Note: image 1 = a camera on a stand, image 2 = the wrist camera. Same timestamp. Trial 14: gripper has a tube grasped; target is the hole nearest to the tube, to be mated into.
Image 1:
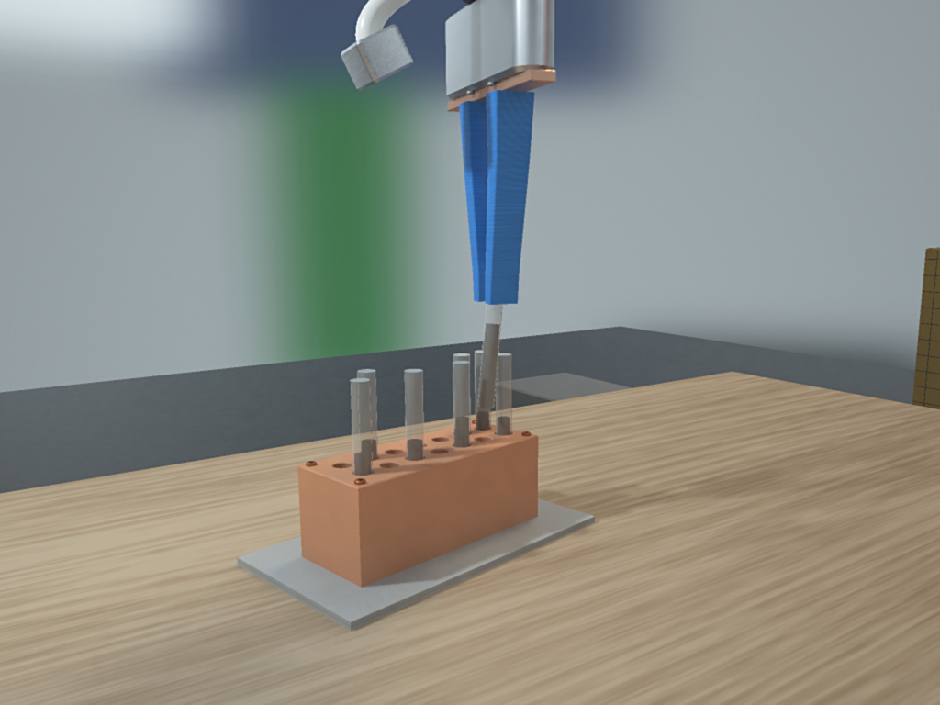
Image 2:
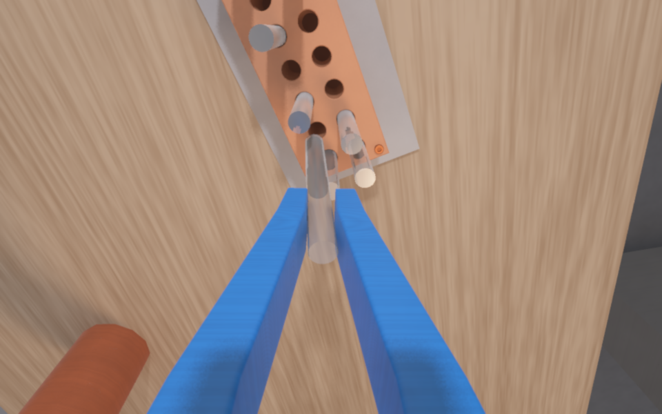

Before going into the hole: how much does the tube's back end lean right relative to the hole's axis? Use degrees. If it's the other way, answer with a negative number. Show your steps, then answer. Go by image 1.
Tip at x=485, y=407
50 mm back along its center line: x=492, y=328
If it were straight, that would be at x=485, y=329
The difference has a component of 7.0 px right
At about 1.6 px/mm, that's 7.0 / 1.6 = 4.4 mm
Its back end leans asin(4.4 / 50) = 5° that way, so its tip points left
Answer: 5

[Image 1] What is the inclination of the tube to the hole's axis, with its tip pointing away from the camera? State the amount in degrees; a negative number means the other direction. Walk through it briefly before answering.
If it were straight, the tube would be seen about 77° from end-on
It's seen about 82° from end-on
Its back end leans 82 - 77 = 5° away from the camera, so its tip points towards the camera
Answer: -5

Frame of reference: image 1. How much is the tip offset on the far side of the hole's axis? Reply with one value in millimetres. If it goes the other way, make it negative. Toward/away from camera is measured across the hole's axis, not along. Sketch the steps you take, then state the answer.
Image 1: tip at x=485, y=407, hole at x=483, y=438
Image 2: tip at x=314, y=142, hole at x=317, y=131
Let g be the gap along the axis, d the offset away from image 1's camera, and s the offset to the right in image 1
s ≈ 1.6 mm
In image 1 it looks 19.8 mm out along the axis: 0.96 g + 0.27 d = 19.8
In image 2 it looks -1.3 mm across the axis (right is positive): 0.95 d - 0.32 s = -1.3
Solving: g = 20.9 mm, d = -0.8 mm
Answer: -0.8
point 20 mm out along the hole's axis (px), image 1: x=483, y=408
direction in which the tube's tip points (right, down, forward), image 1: [-0.08, 0.99, 0.07]
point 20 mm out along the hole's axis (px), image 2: x=316, y=140
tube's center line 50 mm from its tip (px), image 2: x=317, y=186
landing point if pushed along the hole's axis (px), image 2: x=314, y=132
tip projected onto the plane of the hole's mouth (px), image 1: x=485, y=439

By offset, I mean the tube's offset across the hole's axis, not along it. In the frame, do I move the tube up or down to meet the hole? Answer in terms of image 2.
up

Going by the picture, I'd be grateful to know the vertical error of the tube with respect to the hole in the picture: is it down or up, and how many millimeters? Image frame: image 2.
Down, 1.1 mm
